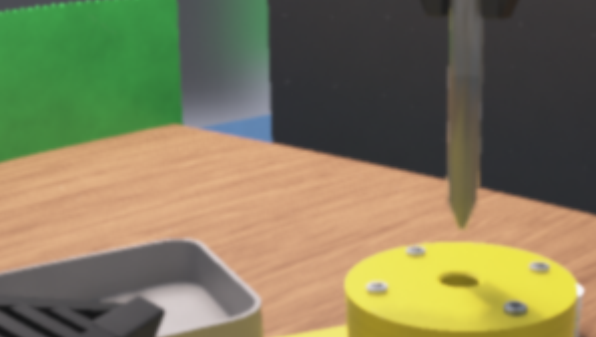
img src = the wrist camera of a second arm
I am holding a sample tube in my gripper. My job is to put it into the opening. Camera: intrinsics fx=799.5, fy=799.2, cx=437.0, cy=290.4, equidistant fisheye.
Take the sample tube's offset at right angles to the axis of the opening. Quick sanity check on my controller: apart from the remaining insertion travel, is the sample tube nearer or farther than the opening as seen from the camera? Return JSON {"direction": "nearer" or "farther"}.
{"direction": "farther"}
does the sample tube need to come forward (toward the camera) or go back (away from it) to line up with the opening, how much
forward, 3.5 mm
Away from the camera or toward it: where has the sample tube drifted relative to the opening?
Away from it
